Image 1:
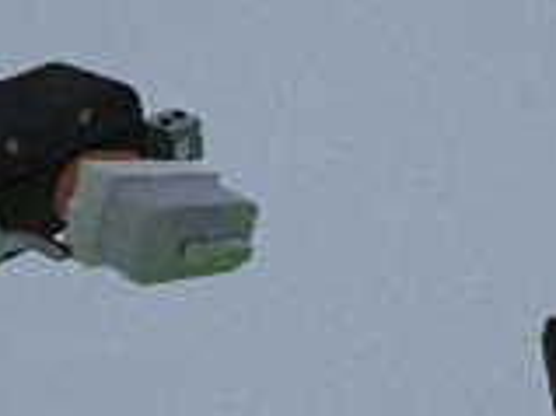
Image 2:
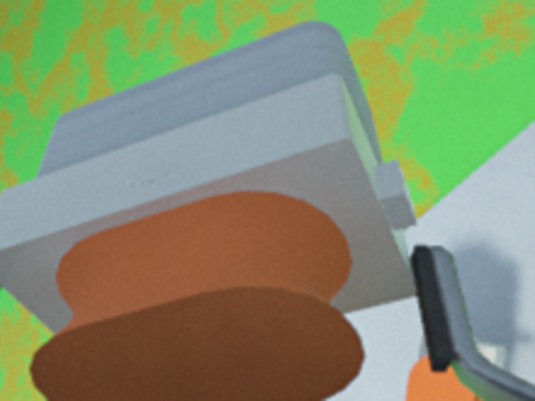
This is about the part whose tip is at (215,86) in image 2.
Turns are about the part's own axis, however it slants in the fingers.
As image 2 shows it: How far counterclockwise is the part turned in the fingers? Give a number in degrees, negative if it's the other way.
+23
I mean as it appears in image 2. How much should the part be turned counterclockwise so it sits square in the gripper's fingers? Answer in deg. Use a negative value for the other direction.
-23
